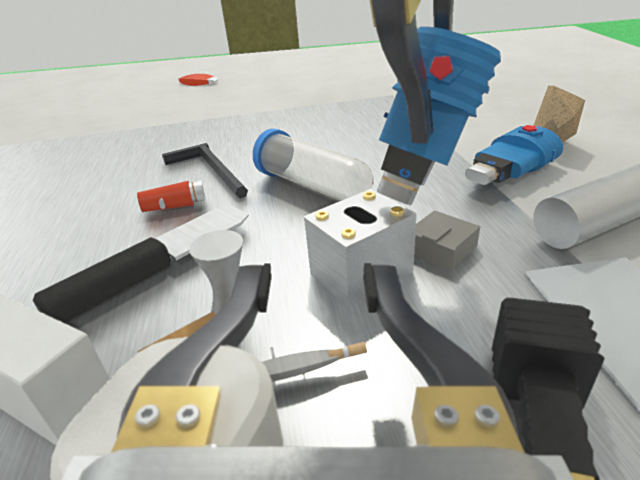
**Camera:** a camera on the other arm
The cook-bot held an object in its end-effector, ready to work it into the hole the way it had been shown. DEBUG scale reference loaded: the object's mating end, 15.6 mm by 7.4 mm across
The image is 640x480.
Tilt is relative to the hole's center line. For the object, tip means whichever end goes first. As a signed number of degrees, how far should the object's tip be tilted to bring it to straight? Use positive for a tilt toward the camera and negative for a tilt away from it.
-22°

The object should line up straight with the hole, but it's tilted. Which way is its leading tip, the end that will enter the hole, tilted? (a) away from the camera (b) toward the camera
b

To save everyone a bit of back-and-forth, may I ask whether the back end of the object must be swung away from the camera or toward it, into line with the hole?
Toward

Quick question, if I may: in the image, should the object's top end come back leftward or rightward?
It should come back 22° leftward.

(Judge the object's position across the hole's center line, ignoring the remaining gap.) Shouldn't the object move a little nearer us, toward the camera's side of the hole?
Yes

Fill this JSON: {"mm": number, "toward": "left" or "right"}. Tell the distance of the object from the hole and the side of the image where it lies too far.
{"mm": 14, "toward": "right"}

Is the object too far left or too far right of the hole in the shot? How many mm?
Right, 14 mm

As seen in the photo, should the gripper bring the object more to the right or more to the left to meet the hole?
It should bring it more to the left.
